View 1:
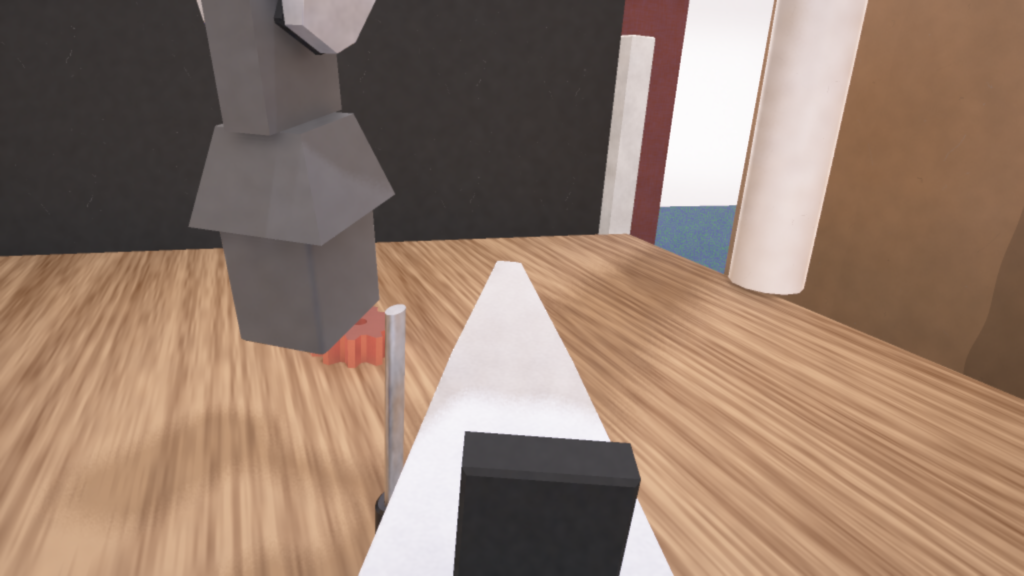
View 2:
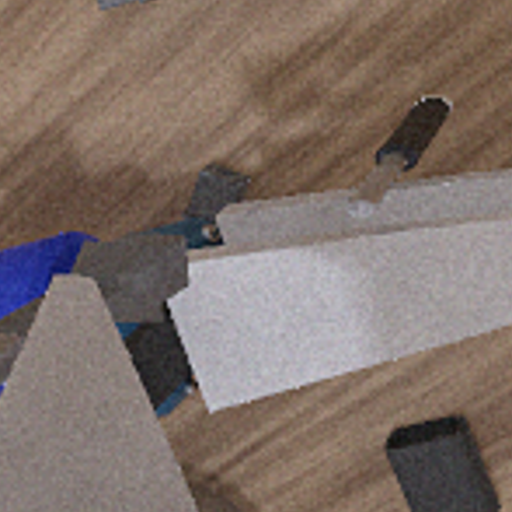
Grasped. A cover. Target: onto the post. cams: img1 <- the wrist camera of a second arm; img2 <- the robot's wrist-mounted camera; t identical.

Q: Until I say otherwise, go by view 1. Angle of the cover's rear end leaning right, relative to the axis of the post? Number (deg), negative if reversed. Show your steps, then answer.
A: Leading end at [314, 319]
20 mm back along its center line: [291, 148]
If it were straight, that would be at [308, 143]
The difference has a component of 14.6 px left
At about 10.07 px/mm, that's 14.6 / 10.07 = 1.4 mm
Its rear end leans asin(1.4 / 20) = 4° that way, so its leading end points right
Answer: -4
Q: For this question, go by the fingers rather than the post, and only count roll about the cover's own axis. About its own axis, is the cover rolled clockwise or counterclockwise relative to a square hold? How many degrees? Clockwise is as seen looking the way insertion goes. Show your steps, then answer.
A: Across its leading end, its midline runs from [275, 312] to [355, 326]
Square in the fingers, that would run from [281, 307] to [349, 330]
So it's rolled about 13° counterclockwise
Answer: 13° counterclockwise
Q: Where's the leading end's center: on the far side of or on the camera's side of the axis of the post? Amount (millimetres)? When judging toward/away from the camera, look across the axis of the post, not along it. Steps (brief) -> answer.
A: View 1: leading end at [314, 319], post at [395, 309]
View 2: leading end at [158, 258], post at [360, 208]
Let g be the gap along the axis, d the offset away from view 1's camera, and s the offset to the right in view 1
s ≈ -11.2 mm
In view 1 it looks -1.1 mm out along the axis: 0.94 g + 0.35 d + 0.02 s = -1.1
In view 2 it looks 30.4 mm out along the axis: 0.33 g - 0.85 d + 0.42 s = 30.4
Solving: g = 12.6 mm, d = -36.4 mm
Answer: 36.4 mm to the camera's side
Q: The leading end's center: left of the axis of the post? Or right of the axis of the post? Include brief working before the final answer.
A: Leading end at [314, 319], post at [395, 309]
Gap along the axis ≈ 12.6 mm
Pushed straight on, it lands at [317, 414]
Its miss has a component of 75.6 px left
Scale that way ≈ 6.74 px/mm
Offset = 75.6 / 6.74 = 11.2 mm
Answer: Left
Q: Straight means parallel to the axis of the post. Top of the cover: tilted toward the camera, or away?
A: Toward
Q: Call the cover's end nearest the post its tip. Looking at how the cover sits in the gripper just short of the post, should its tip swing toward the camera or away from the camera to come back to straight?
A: Its tip should swing 8° toward the camera.
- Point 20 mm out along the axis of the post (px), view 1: [396, 200]
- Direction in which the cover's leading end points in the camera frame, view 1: [-0.02, 0.89, 0.45]
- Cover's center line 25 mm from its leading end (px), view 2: [90, 300]
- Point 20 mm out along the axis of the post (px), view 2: [337, 239]
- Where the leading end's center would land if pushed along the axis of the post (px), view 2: [179, 239]
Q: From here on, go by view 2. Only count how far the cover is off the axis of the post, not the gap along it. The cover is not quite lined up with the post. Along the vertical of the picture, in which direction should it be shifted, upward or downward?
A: Upward
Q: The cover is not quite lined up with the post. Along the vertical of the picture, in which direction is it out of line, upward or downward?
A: Downward
